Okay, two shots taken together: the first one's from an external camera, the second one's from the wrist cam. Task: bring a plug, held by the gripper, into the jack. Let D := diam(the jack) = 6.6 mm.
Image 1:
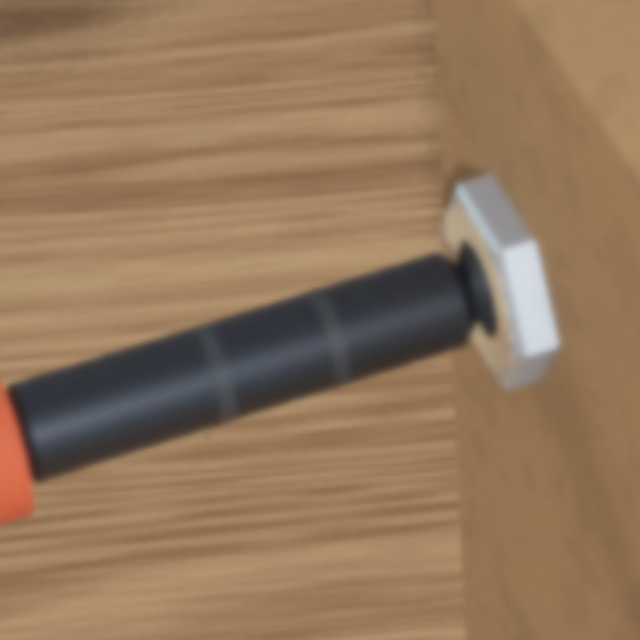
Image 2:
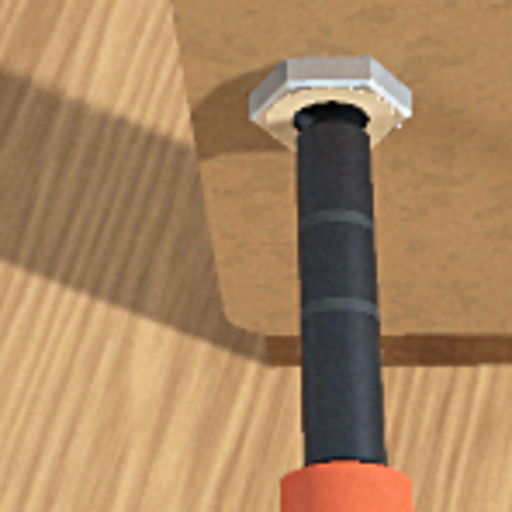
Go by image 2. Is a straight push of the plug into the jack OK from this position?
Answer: Yes. It's lined up and straight, so push it straight in.
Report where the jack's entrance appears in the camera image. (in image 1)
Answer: x=478, y=288
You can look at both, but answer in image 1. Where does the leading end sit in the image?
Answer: x=463, y=294
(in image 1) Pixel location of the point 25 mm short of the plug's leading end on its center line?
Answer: x=87, y=413
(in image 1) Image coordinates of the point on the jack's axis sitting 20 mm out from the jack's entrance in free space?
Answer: x=180, y=382
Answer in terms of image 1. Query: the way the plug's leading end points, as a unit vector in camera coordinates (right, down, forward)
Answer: [0.91, -0.25, 0.33]
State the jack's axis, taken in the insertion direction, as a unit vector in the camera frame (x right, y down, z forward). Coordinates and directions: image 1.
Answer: [0.91, -0.25, 0.33]
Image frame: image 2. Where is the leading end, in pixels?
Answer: x=332, y=130
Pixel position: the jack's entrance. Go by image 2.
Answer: x=330, y=119
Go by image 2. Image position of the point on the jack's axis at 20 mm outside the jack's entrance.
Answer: x=338, y=342
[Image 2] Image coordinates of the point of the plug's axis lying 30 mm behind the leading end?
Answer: x=345, y=483
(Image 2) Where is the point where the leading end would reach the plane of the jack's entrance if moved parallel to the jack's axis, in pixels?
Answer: x=331, y=120
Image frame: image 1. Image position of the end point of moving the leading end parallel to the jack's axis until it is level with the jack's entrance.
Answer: x=478, y=290
